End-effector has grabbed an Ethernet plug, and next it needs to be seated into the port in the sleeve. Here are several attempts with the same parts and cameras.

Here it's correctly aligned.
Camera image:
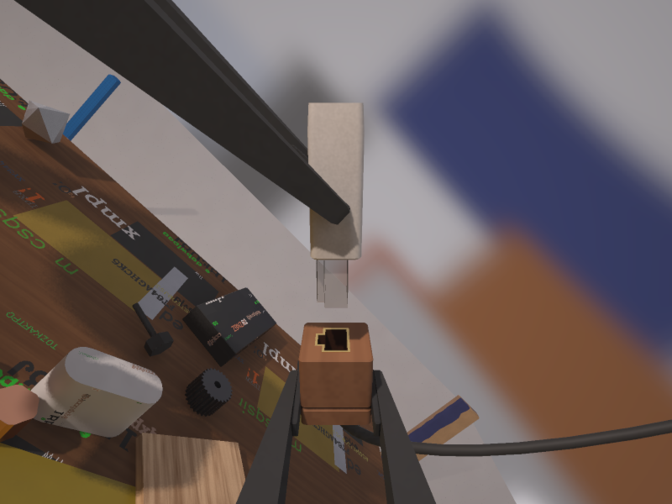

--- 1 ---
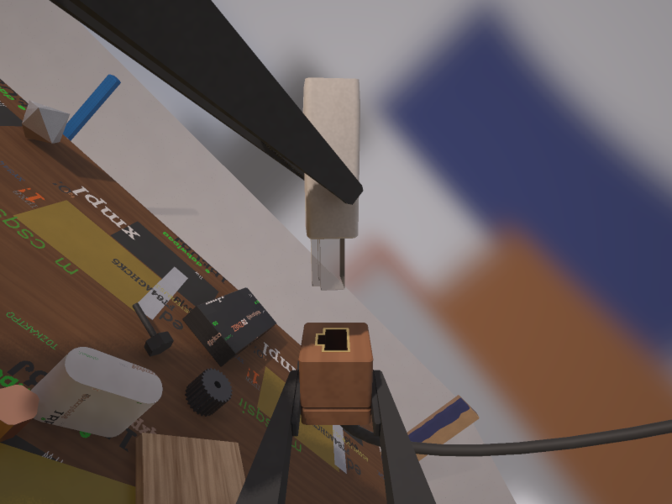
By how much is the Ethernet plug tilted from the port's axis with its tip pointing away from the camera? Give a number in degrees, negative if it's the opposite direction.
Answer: -3.0

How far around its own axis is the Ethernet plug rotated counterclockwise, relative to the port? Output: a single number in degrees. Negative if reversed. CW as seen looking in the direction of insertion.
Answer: +6.3

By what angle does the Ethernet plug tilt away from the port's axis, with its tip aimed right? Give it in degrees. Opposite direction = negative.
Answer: -0.1

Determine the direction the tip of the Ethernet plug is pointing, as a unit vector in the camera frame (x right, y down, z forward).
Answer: [0.00, 0.96, 0.27]

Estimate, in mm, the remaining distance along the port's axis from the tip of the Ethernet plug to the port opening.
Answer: 19 mm

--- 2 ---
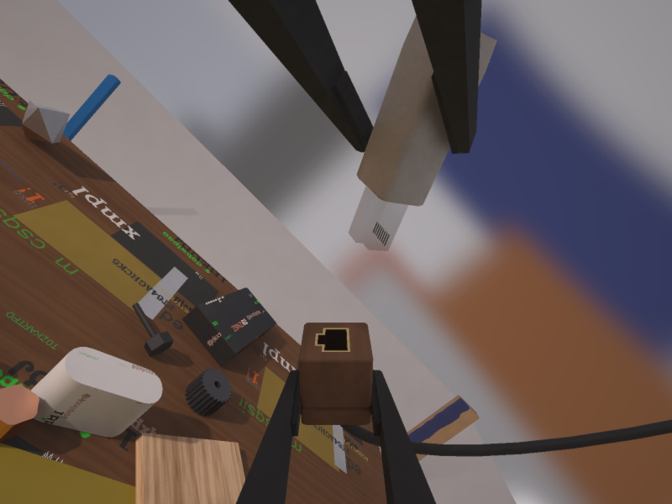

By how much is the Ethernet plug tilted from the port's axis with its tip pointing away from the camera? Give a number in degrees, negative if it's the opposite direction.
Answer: +9.7

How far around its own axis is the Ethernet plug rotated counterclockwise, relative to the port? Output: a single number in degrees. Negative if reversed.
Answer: +25.0

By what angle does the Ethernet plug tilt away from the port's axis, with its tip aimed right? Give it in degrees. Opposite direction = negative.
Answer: -18.3

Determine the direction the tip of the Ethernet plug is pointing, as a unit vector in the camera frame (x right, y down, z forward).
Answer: [-0.31, 0.83, 0.47]

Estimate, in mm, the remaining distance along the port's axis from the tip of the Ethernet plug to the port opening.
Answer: 32 mm

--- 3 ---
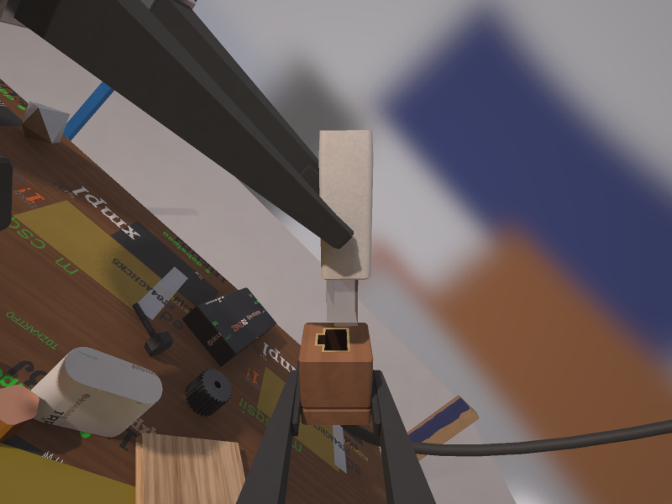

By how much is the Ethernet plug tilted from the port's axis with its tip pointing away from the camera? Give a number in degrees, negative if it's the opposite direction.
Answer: -2.0

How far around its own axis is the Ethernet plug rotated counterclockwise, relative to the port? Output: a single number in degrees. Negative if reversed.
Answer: +1.2

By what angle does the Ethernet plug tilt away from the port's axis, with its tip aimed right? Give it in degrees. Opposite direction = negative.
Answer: +0.5

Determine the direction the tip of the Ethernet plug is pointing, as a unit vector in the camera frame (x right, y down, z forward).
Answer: [0.01, 0.96, 0.29]

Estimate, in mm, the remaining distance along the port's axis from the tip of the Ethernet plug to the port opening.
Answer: 8 mm

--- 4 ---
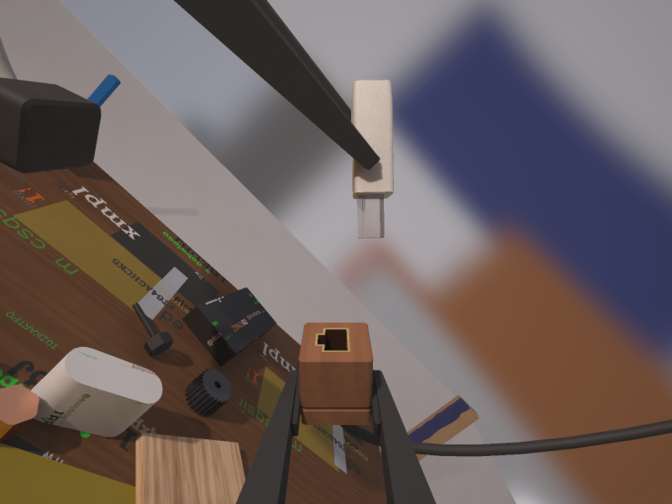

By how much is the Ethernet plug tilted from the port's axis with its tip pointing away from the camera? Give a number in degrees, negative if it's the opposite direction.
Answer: -17.3

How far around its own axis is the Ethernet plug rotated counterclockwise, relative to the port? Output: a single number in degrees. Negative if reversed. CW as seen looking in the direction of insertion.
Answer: +0.8

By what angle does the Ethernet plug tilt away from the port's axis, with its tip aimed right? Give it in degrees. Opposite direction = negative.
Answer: +2.2

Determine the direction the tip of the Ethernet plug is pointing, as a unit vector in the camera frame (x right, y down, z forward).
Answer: [0.02, 1.00, 0.03]

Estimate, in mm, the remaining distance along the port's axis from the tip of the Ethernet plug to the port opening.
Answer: 24 mm

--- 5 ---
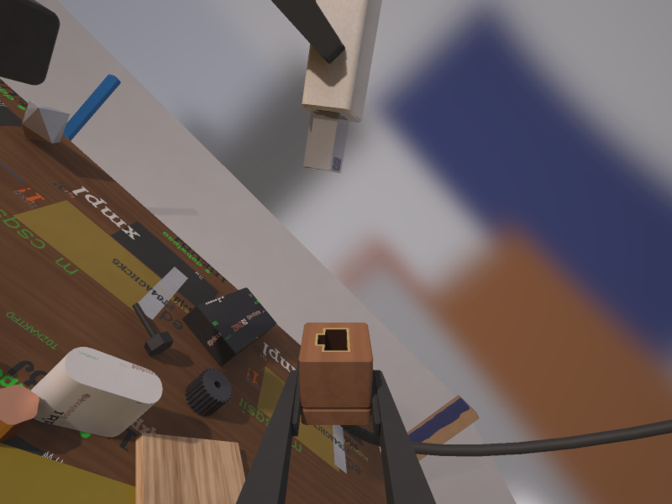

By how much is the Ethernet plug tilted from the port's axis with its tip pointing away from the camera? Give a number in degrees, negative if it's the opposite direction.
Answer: -7.1

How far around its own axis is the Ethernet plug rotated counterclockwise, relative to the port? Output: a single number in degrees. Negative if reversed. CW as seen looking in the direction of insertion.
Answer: -16.2

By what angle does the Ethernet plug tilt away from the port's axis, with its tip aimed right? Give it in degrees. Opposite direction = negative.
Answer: -9.4

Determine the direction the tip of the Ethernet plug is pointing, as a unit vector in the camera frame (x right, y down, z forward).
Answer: [-0.16, 0.97, 0.20]

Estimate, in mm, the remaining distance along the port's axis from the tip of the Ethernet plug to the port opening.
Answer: 50 mm

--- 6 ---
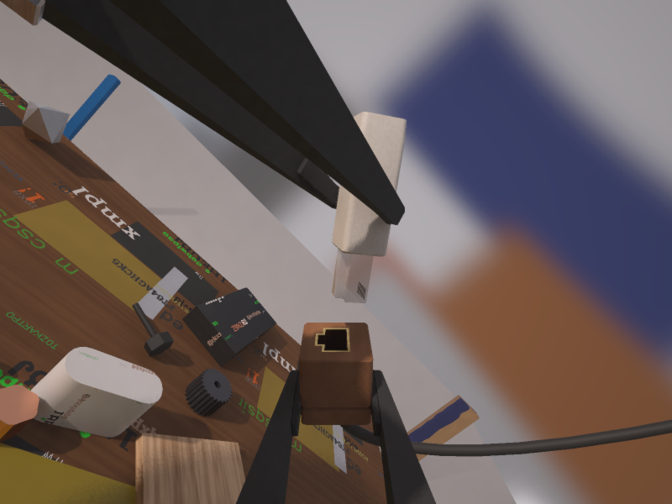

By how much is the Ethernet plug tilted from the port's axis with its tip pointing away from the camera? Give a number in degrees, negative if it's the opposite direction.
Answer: -8.4

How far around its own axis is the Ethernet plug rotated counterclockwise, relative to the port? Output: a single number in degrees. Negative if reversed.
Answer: +12.5

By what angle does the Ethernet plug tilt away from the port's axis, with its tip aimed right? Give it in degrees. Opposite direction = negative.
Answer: -7.7

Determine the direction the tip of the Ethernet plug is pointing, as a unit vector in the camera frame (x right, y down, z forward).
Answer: [-0.14, 0.97, 0.18]

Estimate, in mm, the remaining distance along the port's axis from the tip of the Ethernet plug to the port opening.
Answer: 12 mm
